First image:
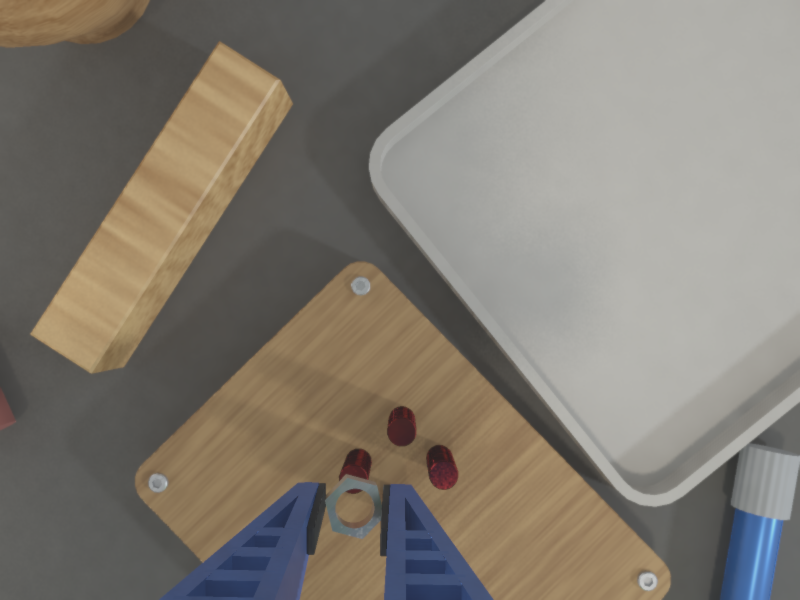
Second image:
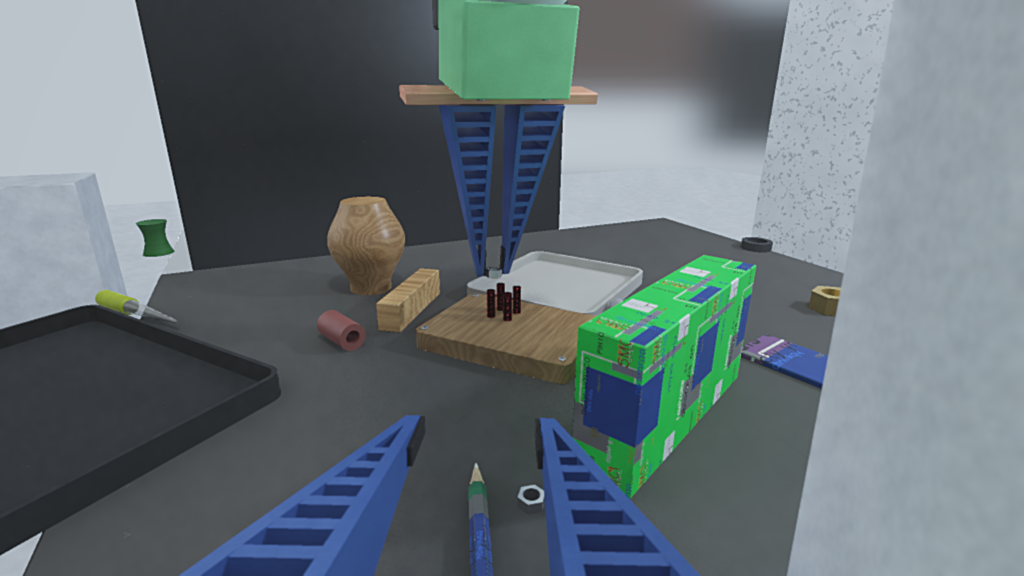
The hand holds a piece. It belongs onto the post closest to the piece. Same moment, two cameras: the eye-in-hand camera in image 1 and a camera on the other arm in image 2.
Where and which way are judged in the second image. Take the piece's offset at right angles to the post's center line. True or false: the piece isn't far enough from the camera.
True
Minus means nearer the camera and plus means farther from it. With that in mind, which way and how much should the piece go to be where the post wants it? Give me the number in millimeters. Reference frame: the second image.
+1.9 mm
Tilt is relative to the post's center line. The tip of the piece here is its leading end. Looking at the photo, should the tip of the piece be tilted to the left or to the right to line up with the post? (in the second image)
To the right.
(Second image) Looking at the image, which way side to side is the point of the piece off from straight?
Left
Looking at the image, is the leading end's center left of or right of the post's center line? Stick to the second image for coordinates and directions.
right
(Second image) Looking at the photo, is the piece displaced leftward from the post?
No
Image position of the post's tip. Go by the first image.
(353, 479)
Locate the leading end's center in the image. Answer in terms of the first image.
(353, 503)
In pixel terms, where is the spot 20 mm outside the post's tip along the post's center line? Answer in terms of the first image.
(345, 505)
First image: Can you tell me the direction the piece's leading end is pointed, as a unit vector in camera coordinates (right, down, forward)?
[-0.11, 0.09, 0.99]
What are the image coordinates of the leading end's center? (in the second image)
(492, 276)
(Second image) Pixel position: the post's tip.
(490, 290)
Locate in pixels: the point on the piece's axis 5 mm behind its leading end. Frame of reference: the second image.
(493, 268)
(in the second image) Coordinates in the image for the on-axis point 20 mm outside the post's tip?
(490, 260)
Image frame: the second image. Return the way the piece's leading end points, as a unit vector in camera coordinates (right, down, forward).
[-0.08, 0.97, 0.24]
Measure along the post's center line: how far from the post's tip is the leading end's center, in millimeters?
9.8 mm
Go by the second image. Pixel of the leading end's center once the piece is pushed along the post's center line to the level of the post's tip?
(493, 291)
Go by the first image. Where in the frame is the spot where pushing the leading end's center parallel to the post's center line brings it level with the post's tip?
(356, 490)
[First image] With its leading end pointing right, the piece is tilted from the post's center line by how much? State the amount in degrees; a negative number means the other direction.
-6
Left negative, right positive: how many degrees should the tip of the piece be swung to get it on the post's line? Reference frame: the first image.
6°
